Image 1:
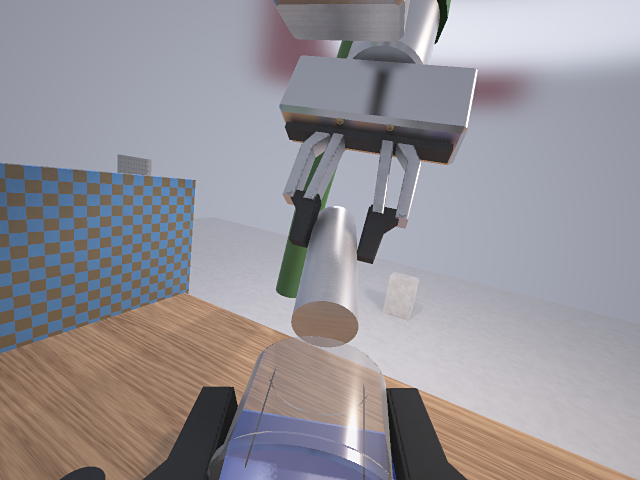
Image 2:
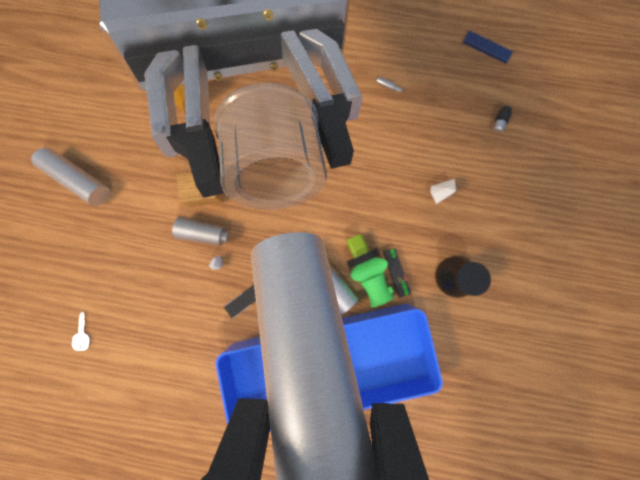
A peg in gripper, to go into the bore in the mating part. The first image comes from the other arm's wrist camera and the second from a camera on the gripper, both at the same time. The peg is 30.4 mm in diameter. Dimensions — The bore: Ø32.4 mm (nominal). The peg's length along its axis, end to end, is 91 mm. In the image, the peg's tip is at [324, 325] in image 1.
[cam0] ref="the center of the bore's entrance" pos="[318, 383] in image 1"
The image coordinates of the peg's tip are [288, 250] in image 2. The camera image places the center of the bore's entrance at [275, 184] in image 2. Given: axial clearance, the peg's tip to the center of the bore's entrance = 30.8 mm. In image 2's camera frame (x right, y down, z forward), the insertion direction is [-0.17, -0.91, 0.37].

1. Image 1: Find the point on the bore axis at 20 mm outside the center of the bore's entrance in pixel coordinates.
[324, 339]
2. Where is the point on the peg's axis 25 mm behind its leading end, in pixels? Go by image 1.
[328, 288]
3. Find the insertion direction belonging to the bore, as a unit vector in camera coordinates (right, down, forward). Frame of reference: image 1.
[-0.13, 0.47, -0.87]
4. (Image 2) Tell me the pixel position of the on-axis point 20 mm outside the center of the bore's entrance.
[281, 224]
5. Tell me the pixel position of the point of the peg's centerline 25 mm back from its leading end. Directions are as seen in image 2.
[298, 309]
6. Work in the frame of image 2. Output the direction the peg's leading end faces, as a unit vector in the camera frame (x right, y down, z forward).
[-0.20, -0.88, 0.43]
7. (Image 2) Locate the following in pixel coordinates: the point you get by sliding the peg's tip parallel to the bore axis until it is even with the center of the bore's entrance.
[279, 187]
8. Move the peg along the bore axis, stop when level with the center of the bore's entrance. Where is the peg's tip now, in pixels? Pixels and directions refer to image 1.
[314, 388]
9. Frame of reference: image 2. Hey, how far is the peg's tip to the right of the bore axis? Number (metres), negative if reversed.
0.0014
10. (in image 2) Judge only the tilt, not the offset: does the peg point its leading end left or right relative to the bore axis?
left
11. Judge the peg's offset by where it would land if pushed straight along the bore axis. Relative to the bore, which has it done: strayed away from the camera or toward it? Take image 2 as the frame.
away
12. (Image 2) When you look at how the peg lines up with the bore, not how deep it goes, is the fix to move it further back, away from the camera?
No
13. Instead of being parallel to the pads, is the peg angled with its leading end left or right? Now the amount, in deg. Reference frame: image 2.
13 deg left
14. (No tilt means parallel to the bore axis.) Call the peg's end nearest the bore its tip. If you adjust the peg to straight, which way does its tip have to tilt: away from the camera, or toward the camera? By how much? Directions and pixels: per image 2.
Toward the camera, 4 degrees
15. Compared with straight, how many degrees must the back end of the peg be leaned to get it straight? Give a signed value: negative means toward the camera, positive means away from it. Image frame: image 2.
+4°
